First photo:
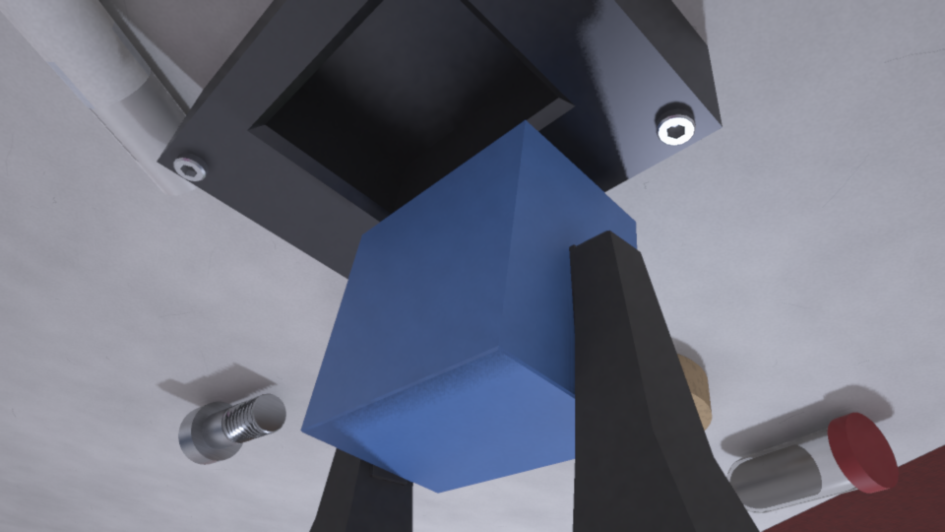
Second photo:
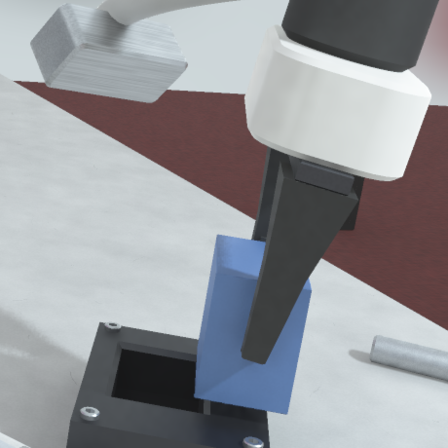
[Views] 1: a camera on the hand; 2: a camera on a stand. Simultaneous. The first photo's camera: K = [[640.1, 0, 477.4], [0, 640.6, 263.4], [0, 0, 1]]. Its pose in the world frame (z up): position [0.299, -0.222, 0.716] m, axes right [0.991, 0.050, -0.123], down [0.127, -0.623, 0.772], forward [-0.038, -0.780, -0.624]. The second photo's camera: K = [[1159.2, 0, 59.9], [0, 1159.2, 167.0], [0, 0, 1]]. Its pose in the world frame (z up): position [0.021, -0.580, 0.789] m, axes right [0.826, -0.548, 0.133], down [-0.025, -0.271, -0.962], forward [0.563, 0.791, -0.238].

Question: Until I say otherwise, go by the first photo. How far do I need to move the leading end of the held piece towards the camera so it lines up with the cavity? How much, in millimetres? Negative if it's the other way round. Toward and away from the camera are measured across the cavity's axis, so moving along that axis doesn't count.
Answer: +17.1

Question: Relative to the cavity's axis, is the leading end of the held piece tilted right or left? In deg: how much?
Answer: 0 degrees

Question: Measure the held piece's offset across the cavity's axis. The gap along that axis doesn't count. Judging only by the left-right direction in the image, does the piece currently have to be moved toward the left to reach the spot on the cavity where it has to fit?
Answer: Yes

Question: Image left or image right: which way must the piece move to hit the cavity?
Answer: Image left
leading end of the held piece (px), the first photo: (492, 227)
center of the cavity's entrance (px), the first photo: (401, 119)
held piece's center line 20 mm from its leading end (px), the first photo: (480, 310)
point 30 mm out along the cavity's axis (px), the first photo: (361, 245)
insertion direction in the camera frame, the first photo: [0.12, -0.77, 0.62]
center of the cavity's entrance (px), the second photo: (161, 375)
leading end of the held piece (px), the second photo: (239, 379)
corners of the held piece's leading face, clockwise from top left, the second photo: (197, 347), (280, 361), (287, 415), (194, 398)
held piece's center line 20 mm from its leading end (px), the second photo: (249, 325)
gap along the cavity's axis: 5.1 mm
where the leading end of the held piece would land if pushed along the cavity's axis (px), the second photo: (237, 392)
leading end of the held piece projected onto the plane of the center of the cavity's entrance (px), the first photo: (495, 208)

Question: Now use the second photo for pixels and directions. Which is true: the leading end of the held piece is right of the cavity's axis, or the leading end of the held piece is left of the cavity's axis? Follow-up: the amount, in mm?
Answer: 27.0 mm right

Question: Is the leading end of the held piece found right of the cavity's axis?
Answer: yes
